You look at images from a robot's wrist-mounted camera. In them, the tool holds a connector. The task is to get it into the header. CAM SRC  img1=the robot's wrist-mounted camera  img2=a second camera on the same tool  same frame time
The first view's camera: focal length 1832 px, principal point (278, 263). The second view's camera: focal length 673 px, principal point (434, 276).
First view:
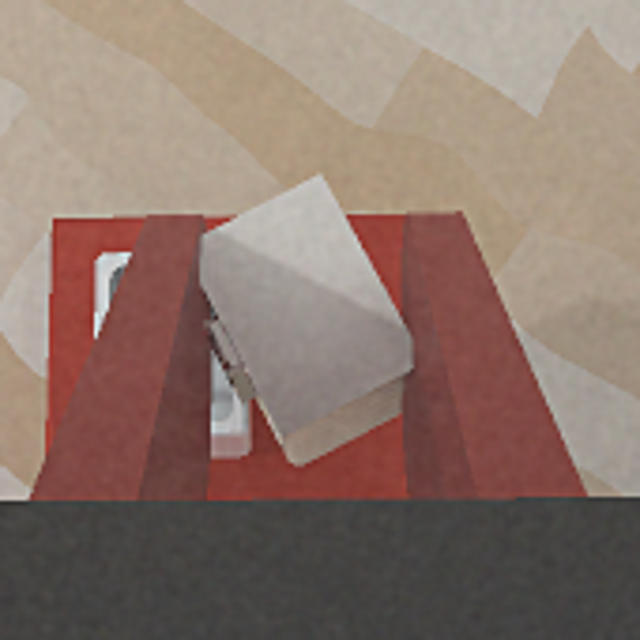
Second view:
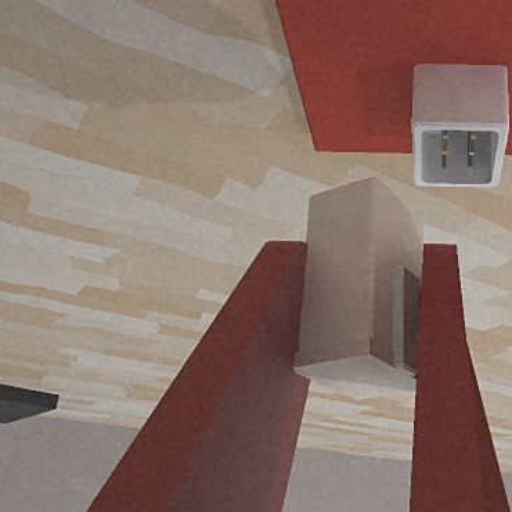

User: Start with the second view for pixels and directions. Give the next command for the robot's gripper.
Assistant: Tilt the connector's tail end 2.1° away from the camera, pivoting on its leading end. Turn it 27.2° clockwise, as seen from its tail end. Move the connector 13.0 mm right and 4.5 mm away from the camera. Then guide it straight in.

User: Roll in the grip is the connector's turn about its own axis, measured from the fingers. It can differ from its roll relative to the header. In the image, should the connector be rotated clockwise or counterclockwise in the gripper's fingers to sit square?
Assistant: clockwise

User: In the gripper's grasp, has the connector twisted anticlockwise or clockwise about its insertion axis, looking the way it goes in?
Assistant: Anticlockwise
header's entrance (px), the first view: (170, 342)
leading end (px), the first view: (312, 365)
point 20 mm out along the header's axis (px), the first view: (152, 286)
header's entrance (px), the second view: (458, 158)
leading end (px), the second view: (368, 209)
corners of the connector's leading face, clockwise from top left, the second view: (306, 195), (375, 173), (426, 222), (362, 240)
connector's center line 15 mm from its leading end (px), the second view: (365, 308)
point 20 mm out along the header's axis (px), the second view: (458, 277)
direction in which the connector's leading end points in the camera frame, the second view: [-0.02, -0.90, 0.43]
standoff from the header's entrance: 12.0 mm
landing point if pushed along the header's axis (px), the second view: (372, 138)
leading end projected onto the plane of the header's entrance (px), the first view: (311, 394)
